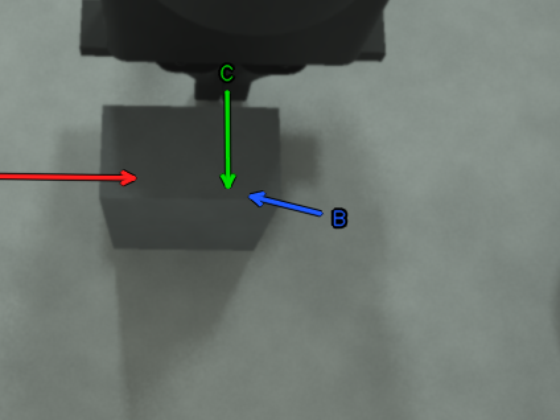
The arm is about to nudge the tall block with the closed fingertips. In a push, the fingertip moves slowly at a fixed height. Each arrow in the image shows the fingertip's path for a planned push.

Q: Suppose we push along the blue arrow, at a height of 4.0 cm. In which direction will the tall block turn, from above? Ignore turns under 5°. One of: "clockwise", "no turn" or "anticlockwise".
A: no turn

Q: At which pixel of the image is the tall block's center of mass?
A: [186, 186]

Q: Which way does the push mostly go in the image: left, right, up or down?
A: left

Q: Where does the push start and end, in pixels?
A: From [320, 213] to [251, 196]
